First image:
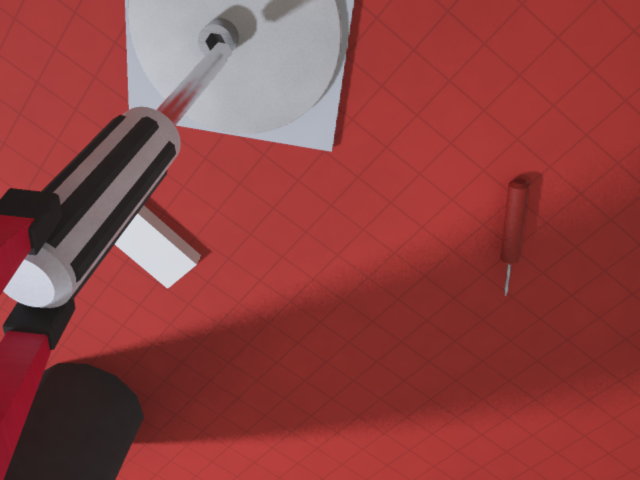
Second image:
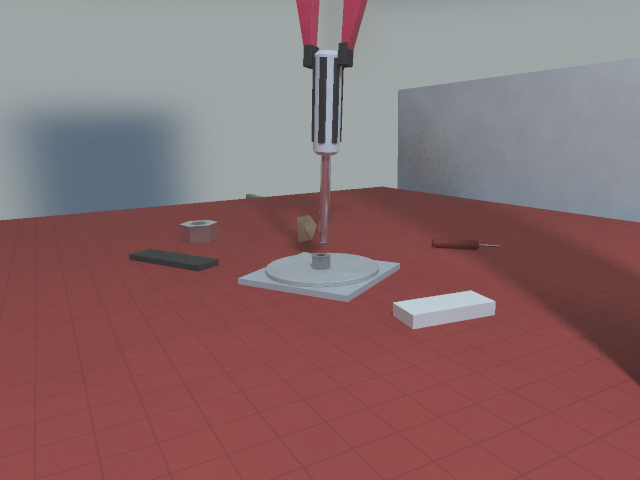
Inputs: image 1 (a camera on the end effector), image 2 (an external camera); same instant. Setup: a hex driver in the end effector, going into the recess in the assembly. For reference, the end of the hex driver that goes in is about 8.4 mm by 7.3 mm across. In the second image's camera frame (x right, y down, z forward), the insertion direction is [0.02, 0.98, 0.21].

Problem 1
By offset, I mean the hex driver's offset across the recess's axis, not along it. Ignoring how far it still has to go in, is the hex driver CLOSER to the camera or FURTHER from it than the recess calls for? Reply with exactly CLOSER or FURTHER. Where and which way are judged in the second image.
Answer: FURTHER
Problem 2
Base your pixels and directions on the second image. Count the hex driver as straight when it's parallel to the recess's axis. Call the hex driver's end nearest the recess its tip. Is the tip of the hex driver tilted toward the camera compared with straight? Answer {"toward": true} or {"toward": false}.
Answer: {"toward": false}
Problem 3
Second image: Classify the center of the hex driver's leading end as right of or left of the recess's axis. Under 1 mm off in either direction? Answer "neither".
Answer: Right
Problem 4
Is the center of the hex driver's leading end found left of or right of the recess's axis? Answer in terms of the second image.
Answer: Right
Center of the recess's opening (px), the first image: [215, 42]
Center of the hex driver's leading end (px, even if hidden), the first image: [223, 51]
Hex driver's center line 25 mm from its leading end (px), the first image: [203, 74]
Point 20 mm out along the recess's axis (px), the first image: [202, 56]
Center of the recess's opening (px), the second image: [321, 254]
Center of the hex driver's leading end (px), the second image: [323, 241]
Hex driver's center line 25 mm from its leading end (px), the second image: [324, 213]
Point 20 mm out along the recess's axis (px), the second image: [320, 231]
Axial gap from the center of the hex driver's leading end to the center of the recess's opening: 10.1 mm
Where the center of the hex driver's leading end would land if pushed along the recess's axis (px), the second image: [324, 253]
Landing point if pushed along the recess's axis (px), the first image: [229, 44]
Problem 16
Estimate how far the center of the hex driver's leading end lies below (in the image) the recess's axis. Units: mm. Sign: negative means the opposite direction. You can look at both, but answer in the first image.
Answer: 0.5
